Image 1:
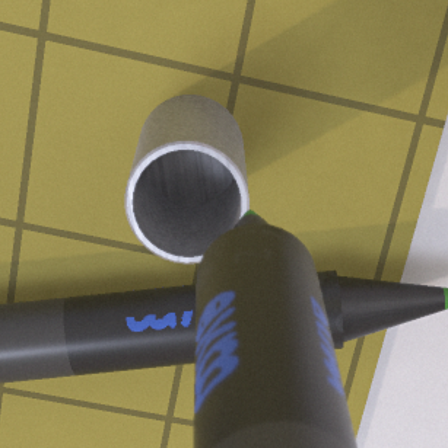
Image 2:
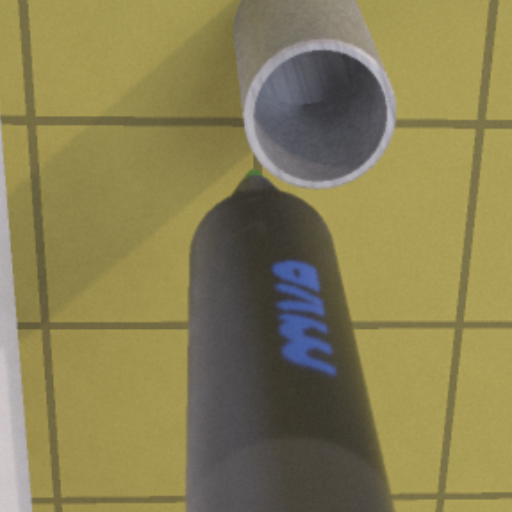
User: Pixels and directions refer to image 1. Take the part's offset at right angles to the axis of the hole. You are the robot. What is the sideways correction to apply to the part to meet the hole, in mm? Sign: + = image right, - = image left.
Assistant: -9 mm
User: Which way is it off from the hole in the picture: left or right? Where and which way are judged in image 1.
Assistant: Right
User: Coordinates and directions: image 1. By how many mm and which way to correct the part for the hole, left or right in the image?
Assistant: 9 mm left
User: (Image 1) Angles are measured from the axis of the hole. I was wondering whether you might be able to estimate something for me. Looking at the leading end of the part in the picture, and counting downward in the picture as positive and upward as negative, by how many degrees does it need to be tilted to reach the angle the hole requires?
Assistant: +2.3°
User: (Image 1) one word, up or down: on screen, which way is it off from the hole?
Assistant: up
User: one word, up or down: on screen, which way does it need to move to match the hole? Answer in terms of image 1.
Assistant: down
